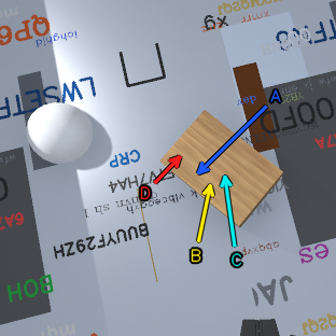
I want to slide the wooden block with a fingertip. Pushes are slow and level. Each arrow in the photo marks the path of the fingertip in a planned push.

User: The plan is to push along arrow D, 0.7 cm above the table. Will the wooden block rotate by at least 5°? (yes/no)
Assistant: yes
